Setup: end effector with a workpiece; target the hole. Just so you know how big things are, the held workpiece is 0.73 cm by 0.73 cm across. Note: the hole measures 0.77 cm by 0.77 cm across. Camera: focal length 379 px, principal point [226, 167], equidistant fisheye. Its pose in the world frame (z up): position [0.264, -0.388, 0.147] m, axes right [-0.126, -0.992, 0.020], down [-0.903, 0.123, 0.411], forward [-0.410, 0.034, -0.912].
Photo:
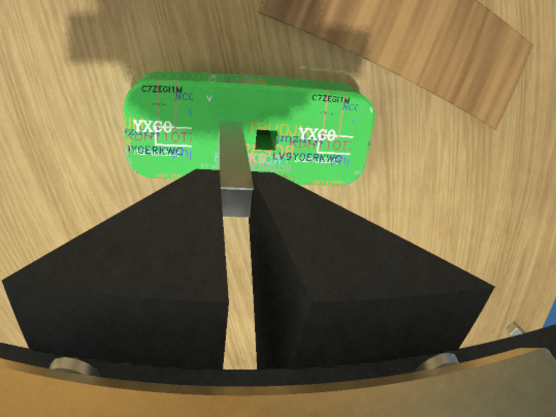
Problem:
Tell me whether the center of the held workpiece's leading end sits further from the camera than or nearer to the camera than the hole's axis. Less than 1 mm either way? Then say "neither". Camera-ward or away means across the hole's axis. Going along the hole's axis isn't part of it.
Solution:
Nearer

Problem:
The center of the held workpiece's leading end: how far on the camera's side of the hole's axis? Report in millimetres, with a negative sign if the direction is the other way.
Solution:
9

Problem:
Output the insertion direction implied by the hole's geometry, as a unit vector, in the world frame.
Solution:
[0.00, 0.00, -1.00]

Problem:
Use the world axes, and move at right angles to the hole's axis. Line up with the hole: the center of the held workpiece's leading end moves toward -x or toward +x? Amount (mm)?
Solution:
8 mm -x

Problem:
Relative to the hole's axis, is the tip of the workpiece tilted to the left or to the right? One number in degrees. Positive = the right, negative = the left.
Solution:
0.0

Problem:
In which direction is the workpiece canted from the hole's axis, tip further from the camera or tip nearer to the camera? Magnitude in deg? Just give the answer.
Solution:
0.0°

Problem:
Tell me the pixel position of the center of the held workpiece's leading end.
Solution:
[229, 131]

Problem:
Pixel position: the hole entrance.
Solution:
[266, 140]

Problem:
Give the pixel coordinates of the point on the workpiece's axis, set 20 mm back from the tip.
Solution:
[231, 154]

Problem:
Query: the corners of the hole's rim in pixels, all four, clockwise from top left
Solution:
[256, 129], [277, 130], [275, 150], [254, 149]

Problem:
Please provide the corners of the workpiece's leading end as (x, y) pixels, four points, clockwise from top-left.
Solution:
[219, 120], [241, 121], [240, 142], [218, 141]

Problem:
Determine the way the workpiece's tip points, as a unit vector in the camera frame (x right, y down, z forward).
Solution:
[-0.02, -0.41, 0.91]

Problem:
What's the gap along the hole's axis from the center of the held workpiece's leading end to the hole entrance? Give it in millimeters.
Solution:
9 mm

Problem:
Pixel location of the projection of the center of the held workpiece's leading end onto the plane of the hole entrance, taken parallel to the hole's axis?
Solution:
[229, 122]
